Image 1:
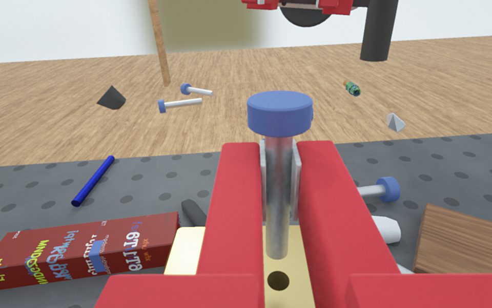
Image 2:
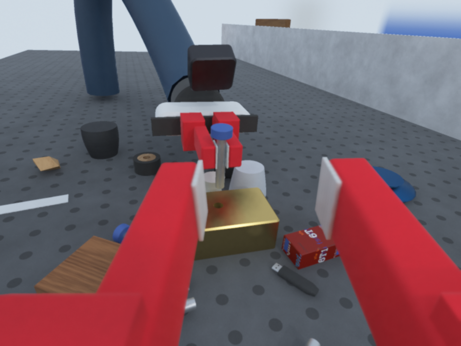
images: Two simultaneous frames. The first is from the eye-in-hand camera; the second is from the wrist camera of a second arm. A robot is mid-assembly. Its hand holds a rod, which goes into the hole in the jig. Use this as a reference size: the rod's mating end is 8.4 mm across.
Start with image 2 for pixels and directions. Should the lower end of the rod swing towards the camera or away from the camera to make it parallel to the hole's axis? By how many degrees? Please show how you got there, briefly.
If it were straight, the rod would be seen about 59° from end-on
It's seen about 56° from end-on
Its top leans 59 - 56 = 3° towards the camera, so its lower end points away from the camera
Answer: Towards, 3 degrees
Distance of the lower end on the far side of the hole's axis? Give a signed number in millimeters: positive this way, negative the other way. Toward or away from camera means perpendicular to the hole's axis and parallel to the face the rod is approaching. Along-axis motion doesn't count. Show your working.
Image 2: lower end at (219, 186), hole at (218, 205)
Image 1: lower end at (276, 250), hole at (278, 280)
Let g be the gap along the axis, d the offset away from image 2's camera, and s the offset to the right in image 2
s ≈ 0.7 mm
In image 2 it looks 17.6 mm out along the axis: 0.82 g + 0.58 d = 17.6
In image 1 it looks 10.1 mm out along the axis: 0.58 g - 0.81 d + 0.1 s = 10.1
Solving: g = 20.1 mm, d = 2.0 mm
Answer: +2.0
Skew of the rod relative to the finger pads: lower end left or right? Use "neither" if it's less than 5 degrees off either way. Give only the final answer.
neither
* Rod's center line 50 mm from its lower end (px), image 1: (278, 128)
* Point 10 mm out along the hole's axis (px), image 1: (278, 264)
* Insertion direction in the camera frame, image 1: [0.04, 0.86, 0.50]
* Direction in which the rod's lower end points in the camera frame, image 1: [0.04, 0.88, 0.46]
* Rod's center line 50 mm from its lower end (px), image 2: (221, 136)
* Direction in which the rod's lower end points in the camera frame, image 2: [-0.05, 0.86, 0.51]
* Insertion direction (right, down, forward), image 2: [-0.04, 0.88, 0.48]
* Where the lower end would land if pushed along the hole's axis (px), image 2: (219, 204)
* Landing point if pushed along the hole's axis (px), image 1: (276, 284)
